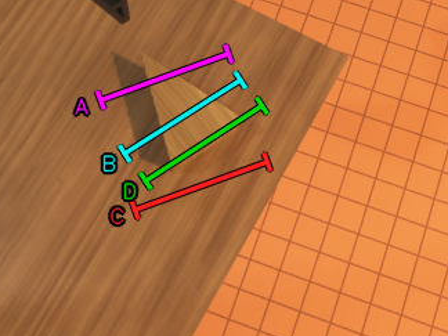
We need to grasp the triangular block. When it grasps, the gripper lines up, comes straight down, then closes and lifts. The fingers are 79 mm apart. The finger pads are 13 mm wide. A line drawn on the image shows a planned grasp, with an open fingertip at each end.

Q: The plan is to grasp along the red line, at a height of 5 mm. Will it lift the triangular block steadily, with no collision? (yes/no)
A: no
